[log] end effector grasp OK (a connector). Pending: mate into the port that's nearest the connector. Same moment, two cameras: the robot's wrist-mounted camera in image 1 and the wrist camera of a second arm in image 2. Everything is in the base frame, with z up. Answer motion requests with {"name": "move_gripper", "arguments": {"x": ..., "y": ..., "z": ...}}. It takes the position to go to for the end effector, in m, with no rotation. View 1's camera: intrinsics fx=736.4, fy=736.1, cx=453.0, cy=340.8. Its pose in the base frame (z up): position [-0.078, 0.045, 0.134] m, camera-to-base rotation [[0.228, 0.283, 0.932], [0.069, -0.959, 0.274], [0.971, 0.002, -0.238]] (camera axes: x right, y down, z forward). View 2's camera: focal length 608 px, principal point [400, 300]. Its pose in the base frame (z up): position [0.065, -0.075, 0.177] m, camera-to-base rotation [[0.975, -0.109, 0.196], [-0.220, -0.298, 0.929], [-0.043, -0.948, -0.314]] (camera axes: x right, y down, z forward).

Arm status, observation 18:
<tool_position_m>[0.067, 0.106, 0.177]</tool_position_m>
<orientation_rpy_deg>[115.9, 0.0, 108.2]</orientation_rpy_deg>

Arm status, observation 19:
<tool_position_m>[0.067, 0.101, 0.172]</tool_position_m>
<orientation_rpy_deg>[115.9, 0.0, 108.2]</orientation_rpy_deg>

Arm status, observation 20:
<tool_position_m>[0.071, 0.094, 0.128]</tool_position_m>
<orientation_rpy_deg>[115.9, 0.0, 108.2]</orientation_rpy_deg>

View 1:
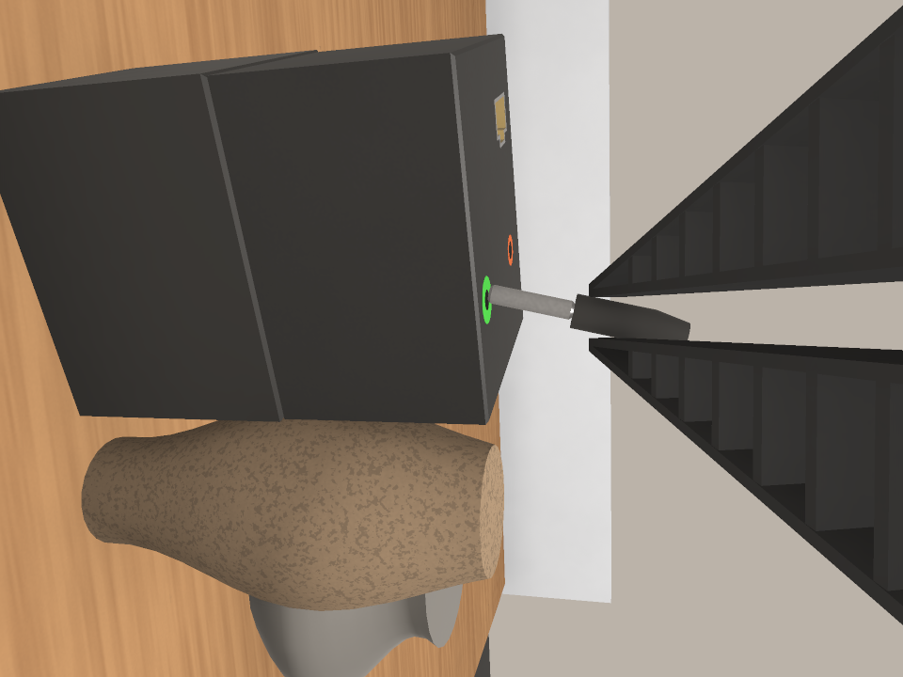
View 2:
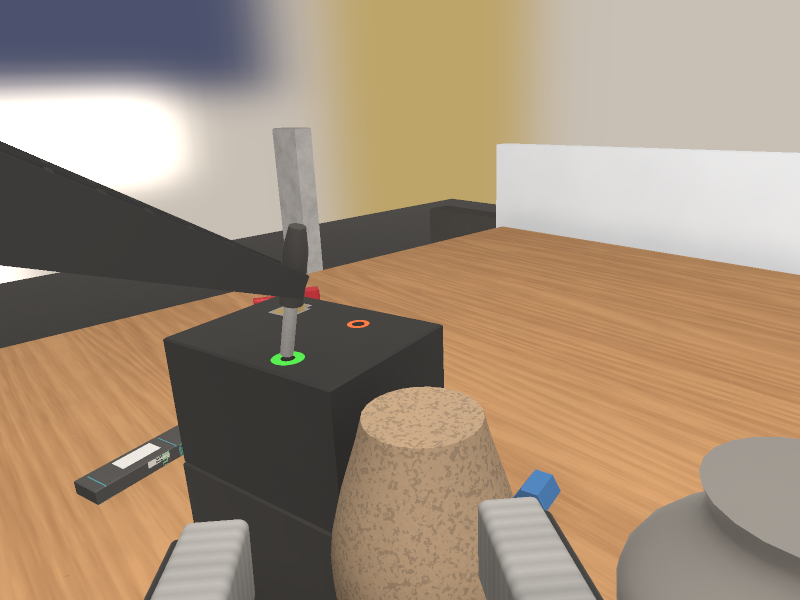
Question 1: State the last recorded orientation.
[115.9, 0.0, 108.2]
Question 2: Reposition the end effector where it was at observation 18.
{"name": "move_gripper", "arguments": {"x": 0.067, "y": 0.106, "z": 0.177}}
